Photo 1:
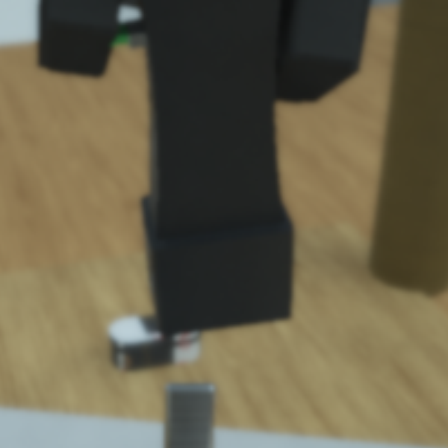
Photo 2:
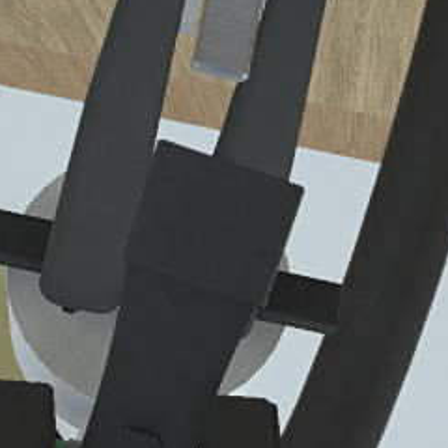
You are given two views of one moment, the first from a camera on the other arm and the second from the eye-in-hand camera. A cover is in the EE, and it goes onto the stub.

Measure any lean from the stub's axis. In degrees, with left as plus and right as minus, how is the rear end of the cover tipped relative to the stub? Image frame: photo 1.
+4°
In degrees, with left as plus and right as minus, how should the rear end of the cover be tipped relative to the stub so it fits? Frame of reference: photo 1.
-4°
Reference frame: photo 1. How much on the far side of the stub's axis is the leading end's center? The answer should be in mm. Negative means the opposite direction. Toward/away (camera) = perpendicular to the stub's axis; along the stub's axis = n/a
1.2
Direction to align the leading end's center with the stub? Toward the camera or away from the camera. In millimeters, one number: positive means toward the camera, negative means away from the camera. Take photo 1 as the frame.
1.2
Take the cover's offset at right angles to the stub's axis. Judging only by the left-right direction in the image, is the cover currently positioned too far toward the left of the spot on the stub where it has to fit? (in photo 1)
No
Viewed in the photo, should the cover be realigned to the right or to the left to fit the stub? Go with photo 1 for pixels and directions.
Left
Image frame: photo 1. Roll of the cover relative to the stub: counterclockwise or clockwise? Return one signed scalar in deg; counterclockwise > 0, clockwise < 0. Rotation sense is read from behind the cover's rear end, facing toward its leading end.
4
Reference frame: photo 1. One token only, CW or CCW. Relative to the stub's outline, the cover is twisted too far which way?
CCW
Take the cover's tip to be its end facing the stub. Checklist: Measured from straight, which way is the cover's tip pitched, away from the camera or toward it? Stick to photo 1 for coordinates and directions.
The tip is pitched 21° away from the camera.
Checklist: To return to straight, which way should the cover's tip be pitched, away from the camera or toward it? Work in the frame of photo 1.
The tip should be pitched 21° toward the camera.
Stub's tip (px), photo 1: [190, 384]
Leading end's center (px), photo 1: [217, 300]
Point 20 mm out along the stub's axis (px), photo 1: [195, 234]
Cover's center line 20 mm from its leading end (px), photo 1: [212, 162]
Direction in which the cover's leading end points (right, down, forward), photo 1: [0.10, 0.77, 0.62]
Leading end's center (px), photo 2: [231, 168]
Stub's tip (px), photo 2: [219, 75]
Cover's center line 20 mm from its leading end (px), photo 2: [174, 339]
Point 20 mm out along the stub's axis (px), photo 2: [187, 239]
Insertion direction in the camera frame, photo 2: [0.18, -0.97, 0.18]
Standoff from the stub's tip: 11.2 mm
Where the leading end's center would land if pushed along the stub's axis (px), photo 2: [247, 77]
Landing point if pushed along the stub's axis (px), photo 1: [214, 381]
